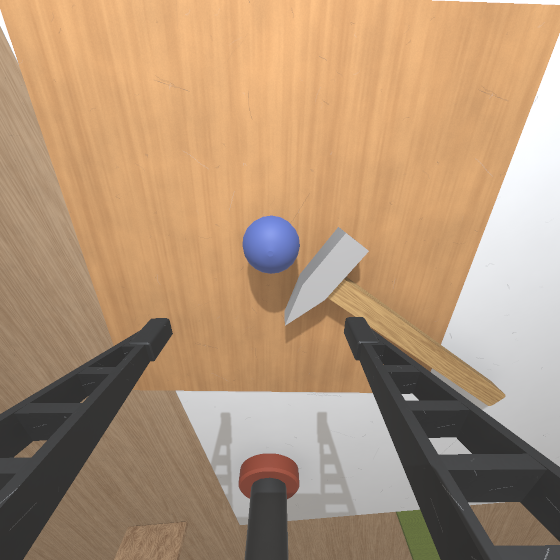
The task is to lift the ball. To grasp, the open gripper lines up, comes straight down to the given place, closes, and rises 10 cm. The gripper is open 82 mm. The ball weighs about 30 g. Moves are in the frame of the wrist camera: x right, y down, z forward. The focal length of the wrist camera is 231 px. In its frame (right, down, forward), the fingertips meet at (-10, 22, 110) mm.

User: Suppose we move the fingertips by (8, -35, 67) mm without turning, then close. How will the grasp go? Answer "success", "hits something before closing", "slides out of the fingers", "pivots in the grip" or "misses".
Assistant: slides out of the fingers
